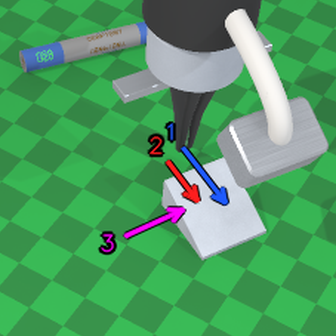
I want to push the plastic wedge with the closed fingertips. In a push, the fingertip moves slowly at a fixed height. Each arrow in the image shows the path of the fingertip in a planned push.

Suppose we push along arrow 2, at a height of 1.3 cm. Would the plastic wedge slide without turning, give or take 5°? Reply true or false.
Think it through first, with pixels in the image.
The push goes from [168, 162] to [196, 199].
In the image, it goes mostly down.
The center of mass is at [209, 203]. Projected to the push's height, it's at [210, 198].
The push's line passes left of the center of mass.
Pushing down, left of the center of mass, turns it counterclockwise.
Answer: false
